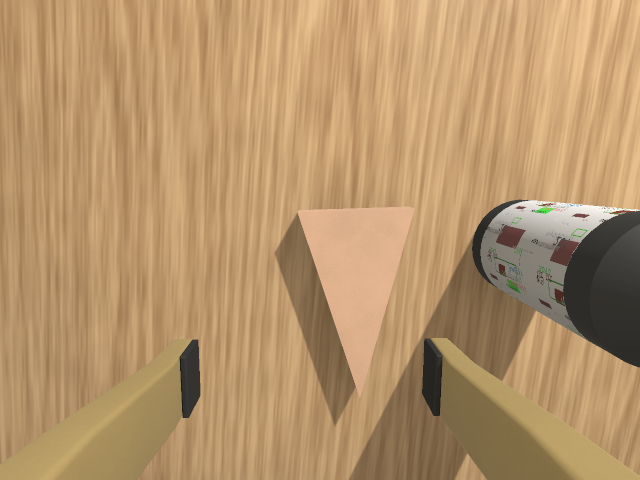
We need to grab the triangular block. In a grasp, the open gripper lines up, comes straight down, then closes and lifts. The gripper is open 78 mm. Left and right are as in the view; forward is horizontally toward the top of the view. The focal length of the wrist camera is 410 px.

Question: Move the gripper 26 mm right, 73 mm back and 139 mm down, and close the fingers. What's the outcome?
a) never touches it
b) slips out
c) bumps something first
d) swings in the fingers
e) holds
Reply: e

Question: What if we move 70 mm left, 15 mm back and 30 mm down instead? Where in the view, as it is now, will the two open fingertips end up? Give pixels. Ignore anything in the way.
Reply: (53, 369) and (238, 368)

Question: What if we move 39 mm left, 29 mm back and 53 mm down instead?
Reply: (151, 374) and (312, 373)
